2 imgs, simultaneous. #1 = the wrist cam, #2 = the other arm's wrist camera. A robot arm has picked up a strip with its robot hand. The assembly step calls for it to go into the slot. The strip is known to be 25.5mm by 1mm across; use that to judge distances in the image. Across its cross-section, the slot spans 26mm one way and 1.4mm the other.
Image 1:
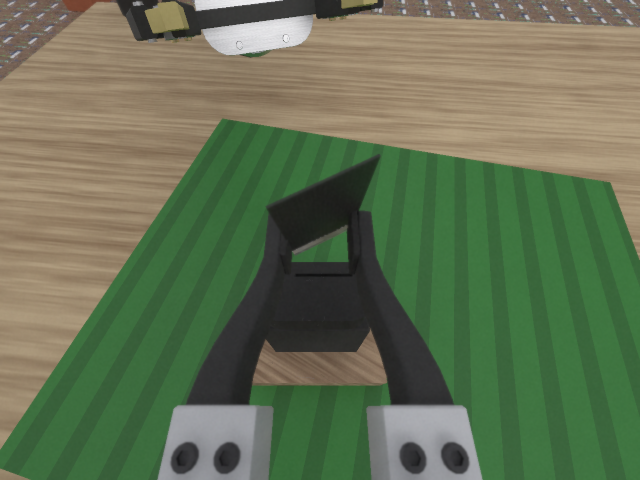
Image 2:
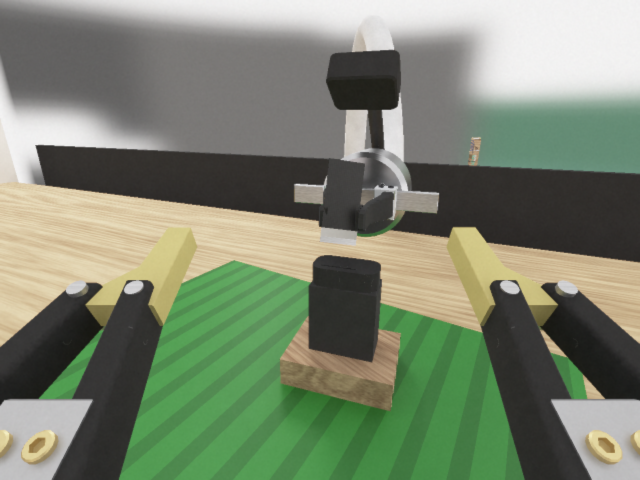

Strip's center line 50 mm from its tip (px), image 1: [323, 194]
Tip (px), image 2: [337, 243]
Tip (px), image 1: [323, 240]

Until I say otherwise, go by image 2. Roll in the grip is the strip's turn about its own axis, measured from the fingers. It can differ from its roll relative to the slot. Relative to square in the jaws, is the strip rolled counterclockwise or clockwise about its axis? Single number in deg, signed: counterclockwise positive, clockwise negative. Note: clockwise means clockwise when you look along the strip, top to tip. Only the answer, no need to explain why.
+26
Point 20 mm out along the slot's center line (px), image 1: [324, 254]
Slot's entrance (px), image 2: [338, 267]
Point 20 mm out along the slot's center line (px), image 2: [339, 241]
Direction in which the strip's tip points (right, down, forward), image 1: [0.01, 0.21, 0.98]
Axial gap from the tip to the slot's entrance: 20.3 mm

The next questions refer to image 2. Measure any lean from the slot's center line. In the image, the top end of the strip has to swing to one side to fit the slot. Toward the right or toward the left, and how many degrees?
Toward the left, 5°

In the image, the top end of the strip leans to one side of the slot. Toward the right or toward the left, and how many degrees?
Toward the right, 5°

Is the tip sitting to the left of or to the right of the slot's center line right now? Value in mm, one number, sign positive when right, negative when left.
-1.0

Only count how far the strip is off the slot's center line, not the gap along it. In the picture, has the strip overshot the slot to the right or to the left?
It has overshot to the left.
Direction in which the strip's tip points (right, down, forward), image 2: [-0.11, 0.99, 0.02]
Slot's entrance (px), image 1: [324, 275]

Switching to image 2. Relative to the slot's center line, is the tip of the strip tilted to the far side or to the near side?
Near side

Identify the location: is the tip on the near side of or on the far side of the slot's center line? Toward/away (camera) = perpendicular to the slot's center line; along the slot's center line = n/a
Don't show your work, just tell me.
Near side

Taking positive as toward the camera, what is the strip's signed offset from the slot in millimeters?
+5.9 mm
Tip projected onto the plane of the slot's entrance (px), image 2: [337, 270]
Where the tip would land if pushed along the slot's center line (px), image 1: [323, 263]
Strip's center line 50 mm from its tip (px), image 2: [346, 172]

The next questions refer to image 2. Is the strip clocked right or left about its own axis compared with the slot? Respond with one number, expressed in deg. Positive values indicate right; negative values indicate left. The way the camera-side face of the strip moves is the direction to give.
+26
